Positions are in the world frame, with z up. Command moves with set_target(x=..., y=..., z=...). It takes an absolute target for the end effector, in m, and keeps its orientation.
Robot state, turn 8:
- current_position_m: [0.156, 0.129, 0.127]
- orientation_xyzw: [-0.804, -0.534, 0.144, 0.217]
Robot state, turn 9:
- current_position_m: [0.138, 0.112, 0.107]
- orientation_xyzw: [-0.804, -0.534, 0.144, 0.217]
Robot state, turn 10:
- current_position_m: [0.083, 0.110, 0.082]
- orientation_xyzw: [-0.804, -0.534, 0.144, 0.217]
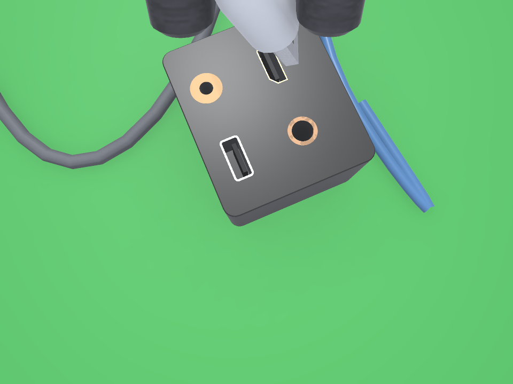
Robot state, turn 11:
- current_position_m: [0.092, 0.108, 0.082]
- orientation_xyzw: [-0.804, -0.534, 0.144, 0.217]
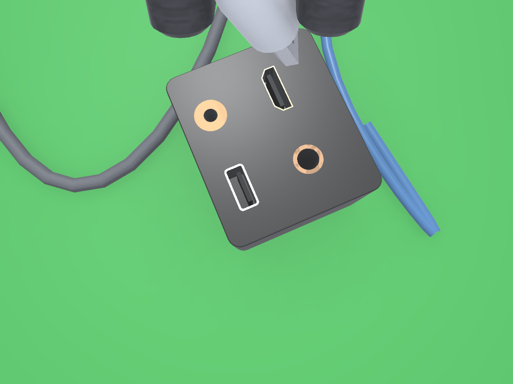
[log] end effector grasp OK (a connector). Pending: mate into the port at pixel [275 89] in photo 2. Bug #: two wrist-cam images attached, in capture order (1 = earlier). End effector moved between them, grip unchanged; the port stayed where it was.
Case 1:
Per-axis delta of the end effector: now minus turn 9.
[-0.046, -0.004, -0.025]
